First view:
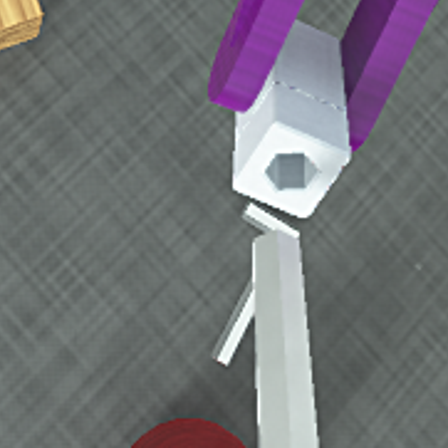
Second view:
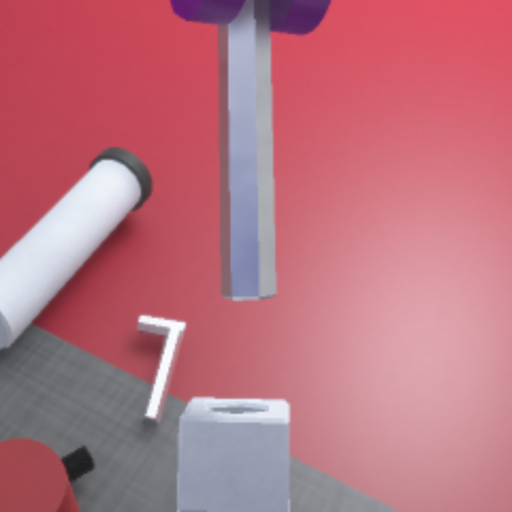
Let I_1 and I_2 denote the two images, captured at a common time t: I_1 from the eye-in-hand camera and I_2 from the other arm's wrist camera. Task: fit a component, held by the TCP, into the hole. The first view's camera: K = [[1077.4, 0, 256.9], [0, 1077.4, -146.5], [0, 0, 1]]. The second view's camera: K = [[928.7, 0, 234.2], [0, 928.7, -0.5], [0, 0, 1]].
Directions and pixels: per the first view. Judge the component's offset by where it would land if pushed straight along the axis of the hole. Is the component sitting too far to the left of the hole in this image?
Yes

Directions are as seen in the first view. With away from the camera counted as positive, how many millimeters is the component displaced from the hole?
1 mm

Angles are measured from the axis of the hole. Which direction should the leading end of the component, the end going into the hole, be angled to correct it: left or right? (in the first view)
right

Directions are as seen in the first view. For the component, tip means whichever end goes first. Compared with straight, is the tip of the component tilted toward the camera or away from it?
The tip is tilted 2° away from the camera.

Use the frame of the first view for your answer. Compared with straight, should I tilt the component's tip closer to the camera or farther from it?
Closer to the camera.

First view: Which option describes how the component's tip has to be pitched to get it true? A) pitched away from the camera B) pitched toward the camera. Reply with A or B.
B
